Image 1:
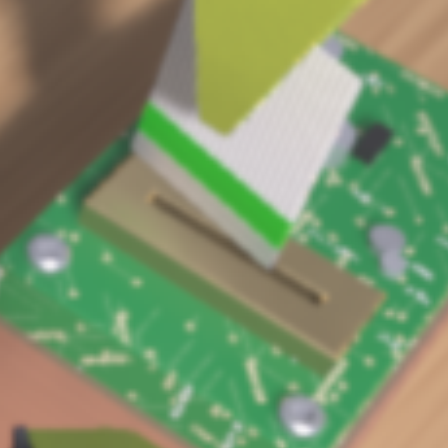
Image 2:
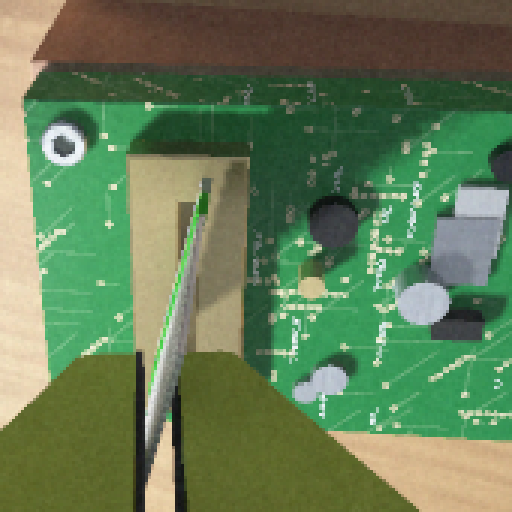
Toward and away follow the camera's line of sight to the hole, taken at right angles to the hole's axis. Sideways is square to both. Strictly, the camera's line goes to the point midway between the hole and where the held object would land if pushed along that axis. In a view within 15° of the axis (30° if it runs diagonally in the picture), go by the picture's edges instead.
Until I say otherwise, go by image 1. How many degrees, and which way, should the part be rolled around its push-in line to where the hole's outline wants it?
13.2° counterclockwise.

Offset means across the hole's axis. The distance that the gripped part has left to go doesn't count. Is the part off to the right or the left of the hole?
It's off to the left.

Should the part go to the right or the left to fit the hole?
It should go to the right.

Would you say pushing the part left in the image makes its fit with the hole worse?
Yes

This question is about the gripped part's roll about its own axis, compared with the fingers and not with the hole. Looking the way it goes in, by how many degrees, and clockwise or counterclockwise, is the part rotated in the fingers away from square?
It's rotated 13.3° clockwise away from square.

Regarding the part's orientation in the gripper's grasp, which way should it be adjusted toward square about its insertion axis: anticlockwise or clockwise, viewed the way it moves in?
Anticlockwise

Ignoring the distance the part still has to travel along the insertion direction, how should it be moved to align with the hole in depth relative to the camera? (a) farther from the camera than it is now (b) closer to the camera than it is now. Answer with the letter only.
b

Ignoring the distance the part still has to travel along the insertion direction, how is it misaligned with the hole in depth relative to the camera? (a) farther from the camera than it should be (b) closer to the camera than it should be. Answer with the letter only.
a

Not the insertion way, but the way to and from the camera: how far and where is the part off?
1.2 mm too far from the camera
